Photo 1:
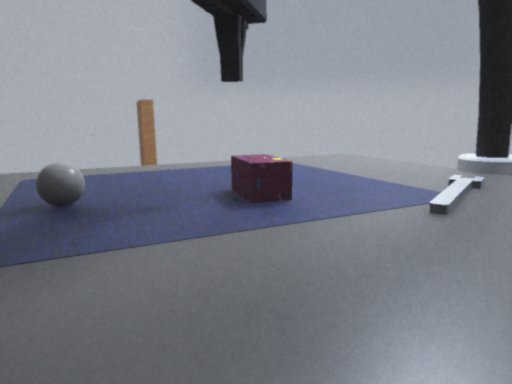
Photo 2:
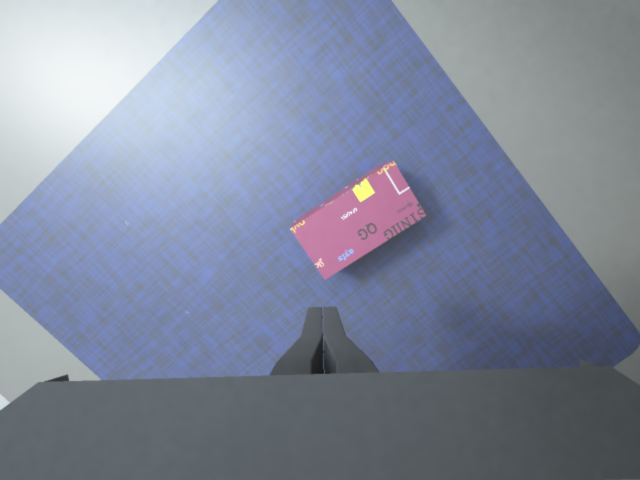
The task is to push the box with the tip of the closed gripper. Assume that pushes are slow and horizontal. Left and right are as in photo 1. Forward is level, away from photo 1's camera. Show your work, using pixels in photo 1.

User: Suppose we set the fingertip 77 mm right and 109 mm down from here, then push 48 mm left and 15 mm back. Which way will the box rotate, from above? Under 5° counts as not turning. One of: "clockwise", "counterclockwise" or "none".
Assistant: Center of mass: (259, 176)
Path: (300, 176) to (259, 179)
Looking along the push, its line passes 18 mm right of the center of mass.
Pushing on the right turns it counterclockwise.
Answer: counterclockwise
